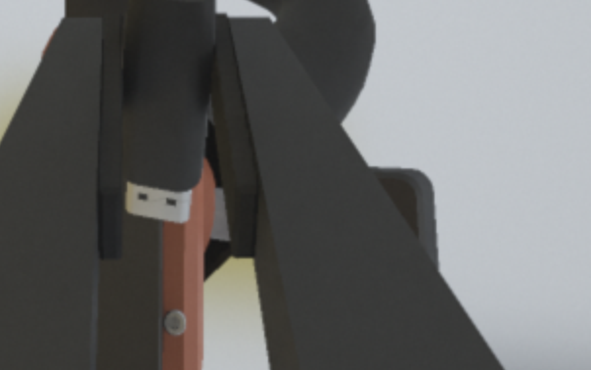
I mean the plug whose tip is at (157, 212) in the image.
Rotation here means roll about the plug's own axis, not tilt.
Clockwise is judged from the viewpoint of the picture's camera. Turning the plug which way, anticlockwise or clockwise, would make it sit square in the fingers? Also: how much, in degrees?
12° anticlockwise

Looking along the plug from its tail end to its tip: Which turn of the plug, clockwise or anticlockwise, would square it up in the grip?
anticlockwise
